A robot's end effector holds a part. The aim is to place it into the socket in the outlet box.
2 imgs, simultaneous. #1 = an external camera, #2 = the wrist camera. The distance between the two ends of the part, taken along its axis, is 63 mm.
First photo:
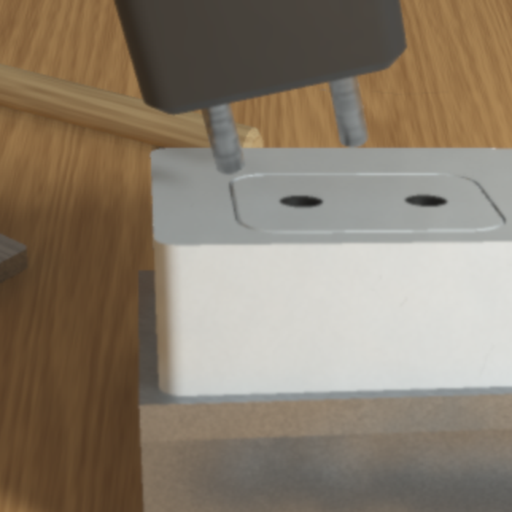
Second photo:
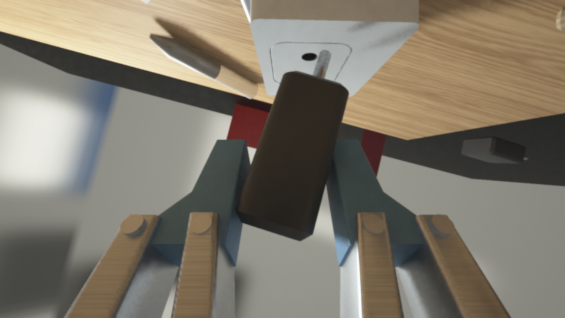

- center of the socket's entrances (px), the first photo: (364, 201)
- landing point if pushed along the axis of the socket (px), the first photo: (293, 193)
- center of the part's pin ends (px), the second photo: (320, 70)
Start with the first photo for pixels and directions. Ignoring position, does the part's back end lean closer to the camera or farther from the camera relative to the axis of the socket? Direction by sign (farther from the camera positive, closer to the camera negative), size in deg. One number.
-18
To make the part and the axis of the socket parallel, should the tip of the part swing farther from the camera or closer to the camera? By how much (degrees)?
closer, 18°
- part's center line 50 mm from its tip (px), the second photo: (284, 190)
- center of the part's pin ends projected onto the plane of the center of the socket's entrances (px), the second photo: (321, 56)
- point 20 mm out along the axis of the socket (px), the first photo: (367, 67)
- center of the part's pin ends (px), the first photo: (293, 154)
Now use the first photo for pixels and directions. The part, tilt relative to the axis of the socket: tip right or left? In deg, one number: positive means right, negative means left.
11
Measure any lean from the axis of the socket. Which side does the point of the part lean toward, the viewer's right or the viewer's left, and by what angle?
The viewer's right, 11°
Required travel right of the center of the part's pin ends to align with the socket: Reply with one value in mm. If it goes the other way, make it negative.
11
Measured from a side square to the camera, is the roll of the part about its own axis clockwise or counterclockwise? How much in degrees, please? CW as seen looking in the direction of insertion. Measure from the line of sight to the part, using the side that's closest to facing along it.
counterclockwise, 1°
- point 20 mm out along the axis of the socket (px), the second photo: (306, 111)
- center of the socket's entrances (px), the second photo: (307, 67)
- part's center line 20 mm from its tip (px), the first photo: (266, 35)
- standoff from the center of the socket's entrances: 6 mm
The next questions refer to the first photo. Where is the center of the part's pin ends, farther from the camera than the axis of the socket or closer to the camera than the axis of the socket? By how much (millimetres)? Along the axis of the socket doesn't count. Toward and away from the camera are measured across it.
farther, 3 mm
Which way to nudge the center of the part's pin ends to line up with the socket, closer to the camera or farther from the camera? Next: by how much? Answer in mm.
closer, 3 mm
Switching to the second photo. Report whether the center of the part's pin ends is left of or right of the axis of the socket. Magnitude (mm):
right, 6 mm
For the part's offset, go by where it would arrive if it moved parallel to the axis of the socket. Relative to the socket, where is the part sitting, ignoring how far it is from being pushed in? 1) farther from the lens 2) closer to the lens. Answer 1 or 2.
2
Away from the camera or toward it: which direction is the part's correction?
Away from the camera.
